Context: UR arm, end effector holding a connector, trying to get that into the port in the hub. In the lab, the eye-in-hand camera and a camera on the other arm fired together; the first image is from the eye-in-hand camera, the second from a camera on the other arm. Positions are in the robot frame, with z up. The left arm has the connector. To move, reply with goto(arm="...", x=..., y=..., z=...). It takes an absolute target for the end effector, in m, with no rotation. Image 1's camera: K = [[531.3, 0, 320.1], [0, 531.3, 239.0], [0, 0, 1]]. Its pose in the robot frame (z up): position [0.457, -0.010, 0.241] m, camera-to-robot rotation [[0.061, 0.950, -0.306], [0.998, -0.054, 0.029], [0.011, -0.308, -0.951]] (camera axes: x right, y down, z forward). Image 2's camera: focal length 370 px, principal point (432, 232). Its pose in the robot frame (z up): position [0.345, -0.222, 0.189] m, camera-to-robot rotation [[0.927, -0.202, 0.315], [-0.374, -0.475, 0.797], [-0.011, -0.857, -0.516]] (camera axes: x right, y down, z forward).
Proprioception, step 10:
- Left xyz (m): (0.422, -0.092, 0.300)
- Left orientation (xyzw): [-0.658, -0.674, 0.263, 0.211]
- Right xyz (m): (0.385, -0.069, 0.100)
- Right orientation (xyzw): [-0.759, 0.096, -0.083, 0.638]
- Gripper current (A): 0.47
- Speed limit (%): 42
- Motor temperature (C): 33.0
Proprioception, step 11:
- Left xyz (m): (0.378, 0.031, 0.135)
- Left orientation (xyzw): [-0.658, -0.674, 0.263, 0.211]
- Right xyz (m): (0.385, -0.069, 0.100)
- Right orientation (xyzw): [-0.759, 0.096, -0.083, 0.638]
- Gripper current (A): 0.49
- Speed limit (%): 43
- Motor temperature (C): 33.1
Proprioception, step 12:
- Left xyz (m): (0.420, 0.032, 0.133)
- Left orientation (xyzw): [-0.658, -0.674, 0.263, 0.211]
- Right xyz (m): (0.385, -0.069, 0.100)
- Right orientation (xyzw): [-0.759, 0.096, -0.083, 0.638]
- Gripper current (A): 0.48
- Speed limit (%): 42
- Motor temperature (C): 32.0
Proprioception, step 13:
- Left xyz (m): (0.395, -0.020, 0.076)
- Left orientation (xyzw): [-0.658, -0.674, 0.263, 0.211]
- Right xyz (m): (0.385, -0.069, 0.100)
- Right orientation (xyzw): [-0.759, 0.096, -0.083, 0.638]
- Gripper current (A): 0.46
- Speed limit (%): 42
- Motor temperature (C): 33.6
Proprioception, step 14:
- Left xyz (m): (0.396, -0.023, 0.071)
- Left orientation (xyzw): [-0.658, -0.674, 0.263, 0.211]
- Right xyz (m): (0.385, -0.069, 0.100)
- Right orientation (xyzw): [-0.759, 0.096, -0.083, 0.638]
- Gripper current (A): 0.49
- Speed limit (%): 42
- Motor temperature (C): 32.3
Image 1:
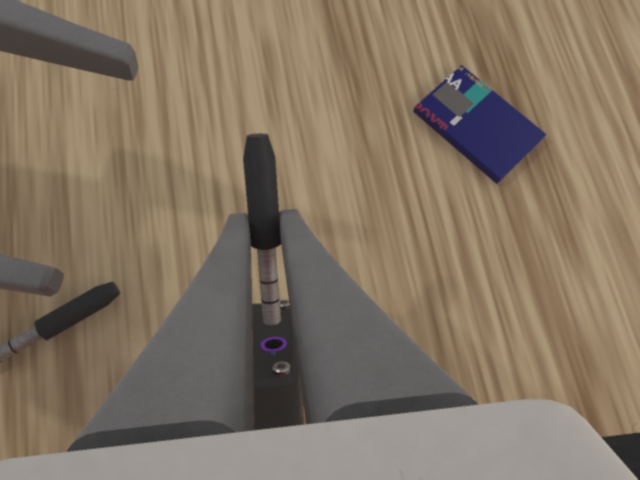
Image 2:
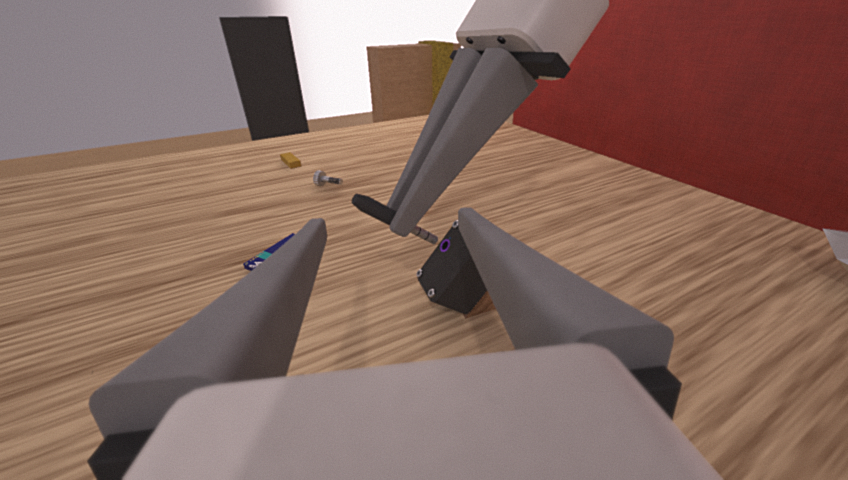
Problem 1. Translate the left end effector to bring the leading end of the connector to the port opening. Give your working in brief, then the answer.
Now at (0.396, -0.023, 0.071)
Move by (0.007, 0.000, -0.006)
x: 0.396 + 0.007 = 0.403
y: -0.023 + 0.000 = -0.023
z: 0.071 - 0.006 = 0.065
Final answer: goto(arm="left", x=0.403, y=-0.023, z=0.065)
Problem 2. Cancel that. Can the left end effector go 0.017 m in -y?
goto(arm="left", x=0.396, y=-0.040, z=0.071)
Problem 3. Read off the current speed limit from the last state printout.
42%
